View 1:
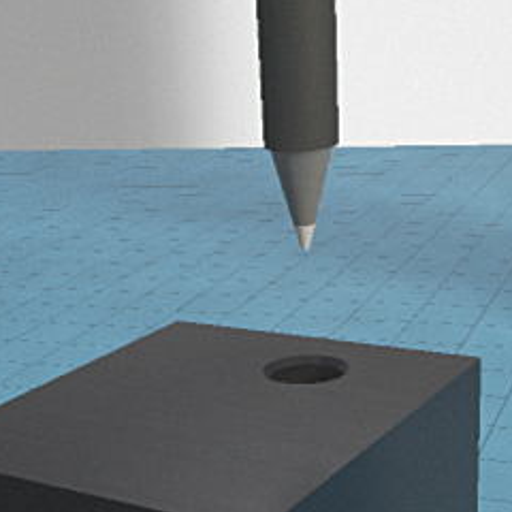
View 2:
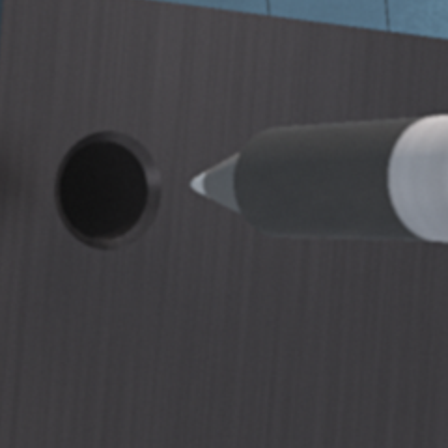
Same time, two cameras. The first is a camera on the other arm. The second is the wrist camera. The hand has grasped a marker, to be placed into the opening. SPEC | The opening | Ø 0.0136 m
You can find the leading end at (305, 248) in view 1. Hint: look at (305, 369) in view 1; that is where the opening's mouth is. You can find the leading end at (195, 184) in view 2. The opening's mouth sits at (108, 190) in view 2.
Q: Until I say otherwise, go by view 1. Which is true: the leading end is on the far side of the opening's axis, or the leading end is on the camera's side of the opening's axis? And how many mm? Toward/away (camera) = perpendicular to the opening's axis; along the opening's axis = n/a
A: camera's side, 1.0 mm
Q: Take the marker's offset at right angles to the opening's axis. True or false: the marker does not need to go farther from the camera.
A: False
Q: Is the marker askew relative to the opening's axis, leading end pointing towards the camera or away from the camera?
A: away
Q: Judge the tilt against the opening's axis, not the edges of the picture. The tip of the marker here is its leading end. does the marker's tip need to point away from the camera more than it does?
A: no
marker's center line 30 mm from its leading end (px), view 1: (298, 68)
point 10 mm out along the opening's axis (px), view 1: (303, 316)
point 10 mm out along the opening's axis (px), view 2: (143, 191)
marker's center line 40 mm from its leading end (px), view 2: (404, 179)
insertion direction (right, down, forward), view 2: [-0.34, 0.00, 0.94]
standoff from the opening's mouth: 22.4 mm
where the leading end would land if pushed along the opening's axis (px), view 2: (112, 182)
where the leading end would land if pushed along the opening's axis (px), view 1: (309, 370)
